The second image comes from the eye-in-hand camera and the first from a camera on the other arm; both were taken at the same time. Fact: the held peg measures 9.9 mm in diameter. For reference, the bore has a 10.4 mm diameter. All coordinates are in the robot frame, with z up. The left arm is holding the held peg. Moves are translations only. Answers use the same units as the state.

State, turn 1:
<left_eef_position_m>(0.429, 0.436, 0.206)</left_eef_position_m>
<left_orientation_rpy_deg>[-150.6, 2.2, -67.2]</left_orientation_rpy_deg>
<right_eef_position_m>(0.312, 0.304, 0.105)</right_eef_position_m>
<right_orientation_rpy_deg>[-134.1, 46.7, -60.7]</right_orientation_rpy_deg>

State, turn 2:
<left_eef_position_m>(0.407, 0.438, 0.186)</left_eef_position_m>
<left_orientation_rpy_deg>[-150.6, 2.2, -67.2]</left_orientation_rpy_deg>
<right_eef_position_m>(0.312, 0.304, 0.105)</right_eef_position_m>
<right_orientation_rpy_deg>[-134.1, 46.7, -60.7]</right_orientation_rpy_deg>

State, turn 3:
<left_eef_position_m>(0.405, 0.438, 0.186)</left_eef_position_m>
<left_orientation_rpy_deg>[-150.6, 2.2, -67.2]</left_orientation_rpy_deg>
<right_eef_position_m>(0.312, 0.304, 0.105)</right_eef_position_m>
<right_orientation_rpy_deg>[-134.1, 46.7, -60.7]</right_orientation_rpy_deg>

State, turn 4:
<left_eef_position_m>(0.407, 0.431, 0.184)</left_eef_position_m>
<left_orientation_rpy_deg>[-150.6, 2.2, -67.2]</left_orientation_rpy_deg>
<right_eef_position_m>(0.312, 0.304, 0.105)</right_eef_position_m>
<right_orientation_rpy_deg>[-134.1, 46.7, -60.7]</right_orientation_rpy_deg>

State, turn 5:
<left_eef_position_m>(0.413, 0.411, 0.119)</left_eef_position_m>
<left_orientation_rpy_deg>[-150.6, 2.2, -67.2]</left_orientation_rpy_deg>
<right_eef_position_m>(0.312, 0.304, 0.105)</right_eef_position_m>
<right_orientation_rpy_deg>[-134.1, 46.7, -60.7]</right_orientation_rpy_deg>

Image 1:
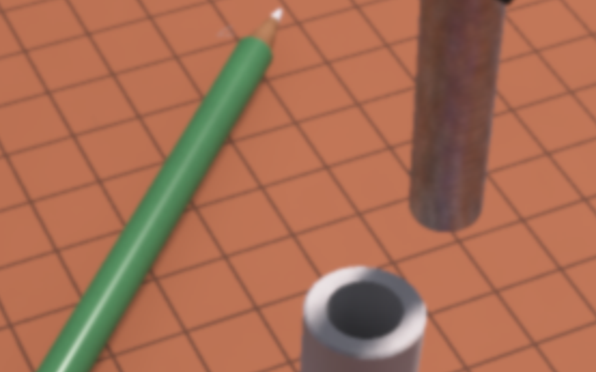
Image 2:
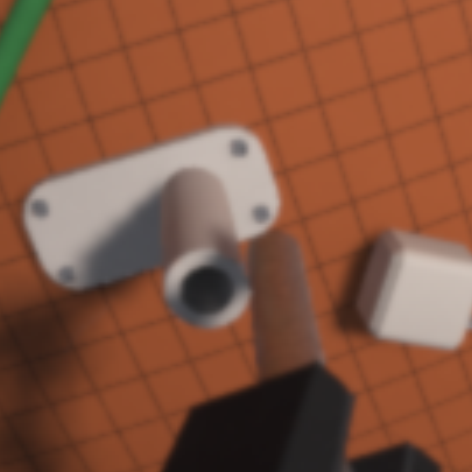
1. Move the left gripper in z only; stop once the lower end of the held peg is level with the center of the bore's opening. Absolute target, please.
(0.413, 0.411, 0.111)
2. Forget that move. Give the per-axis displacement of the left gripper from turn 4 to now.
(0.006, -0.020, -0.065)
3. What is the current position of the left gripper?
(0.413, 0.411, 0.119)
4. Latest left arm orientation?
[-150.6, 2.2, -67.2]
